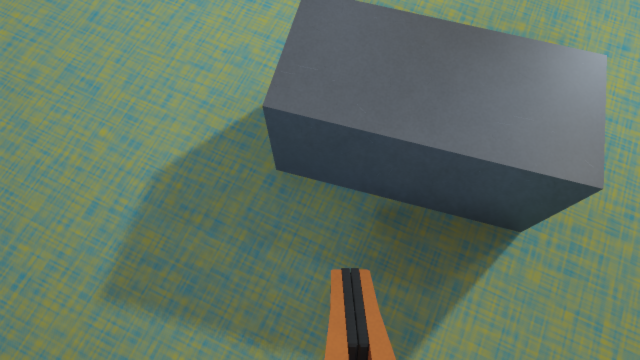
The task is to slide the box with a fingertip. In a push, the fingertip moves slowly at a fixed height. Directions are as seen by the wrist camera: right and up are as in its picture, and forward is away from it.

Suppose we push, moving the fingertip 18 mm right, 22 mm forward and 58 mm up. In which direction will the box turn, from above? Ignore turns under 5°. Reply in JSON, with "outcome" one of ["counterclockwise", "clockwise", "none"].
{"outcome": "clockwise"}

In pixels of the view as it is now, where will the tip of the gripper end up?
(397, 91)

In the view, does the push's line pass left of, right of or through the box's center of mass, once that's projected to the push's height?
Left of it
